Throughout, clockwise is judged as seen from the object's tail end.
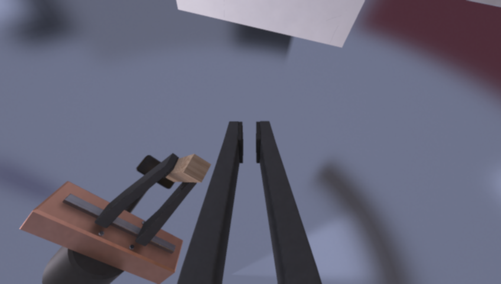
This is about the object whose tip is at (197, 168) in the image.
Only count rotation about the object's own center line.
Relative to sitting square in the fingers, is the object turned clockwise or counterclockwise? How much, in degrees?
clockwise, 4°
